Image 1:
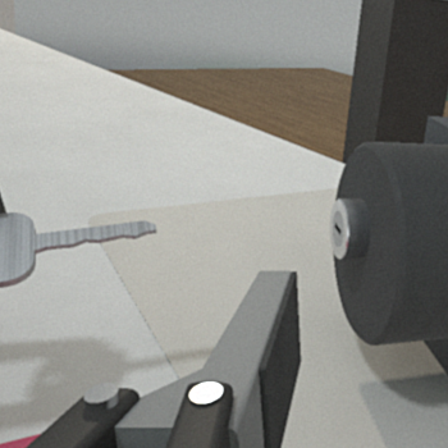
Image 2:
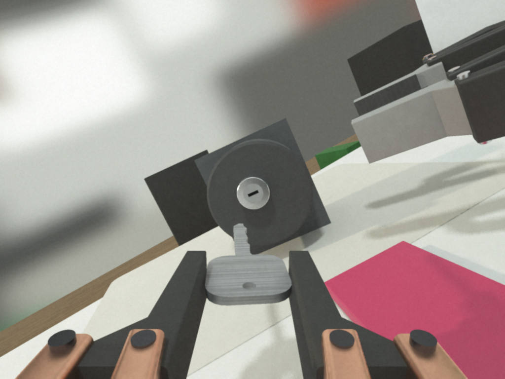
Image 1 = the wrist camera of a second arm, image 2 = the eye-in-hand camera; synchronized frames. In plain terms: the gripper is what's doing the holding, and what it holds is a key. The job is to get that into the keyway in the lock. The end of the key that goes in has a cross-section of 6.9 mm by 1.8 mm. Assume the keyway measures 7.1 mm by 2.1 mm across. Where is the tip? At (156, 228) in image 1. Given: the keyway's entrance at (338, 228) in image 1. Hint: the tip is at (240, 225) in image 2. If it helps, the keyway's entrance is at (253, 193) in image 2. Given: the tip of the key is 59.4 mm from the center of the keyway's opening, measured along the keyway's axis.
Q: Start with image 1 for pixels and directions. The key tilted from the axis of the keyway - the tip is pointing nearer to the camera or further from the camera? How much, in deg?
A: further, 2 degrees
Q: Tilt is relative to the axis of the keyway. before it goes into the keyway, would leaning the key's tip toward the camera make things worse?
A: no
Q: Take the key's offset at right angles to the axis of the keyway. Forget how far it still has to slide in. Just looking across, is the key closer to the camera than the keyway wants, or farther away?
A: farther away
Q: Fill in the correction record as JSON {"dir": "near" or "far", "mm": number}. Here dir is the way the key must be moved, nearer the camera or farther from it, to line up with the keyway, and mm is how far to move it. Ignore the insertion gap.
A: {"dir": "near", "mm": 4}
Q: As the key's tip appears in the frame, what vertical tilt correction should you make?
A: Tip tilted down
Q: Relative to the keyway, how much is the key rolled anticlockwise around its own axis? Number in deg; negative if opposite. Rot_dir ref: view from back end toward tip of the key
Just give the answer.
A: -25
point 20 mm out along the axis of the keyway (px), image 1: (281, 230)
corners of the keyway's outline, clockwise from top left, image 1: (335, 222), (341, 230), (340, 235), (334, 227)
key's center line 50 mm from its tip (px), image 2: (248, 282)
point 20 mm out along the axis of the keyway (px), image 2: (252, 200)
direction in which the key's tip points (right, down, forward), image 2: [-0.09, -0.23, 0.97]
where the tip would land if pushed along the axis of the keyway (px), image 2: (247, 197)
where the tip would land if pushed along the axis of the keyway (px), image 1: (334, 225)
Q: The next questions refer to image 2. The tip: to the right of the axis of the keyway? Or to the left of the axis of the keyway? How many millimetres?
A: left, 4 mm
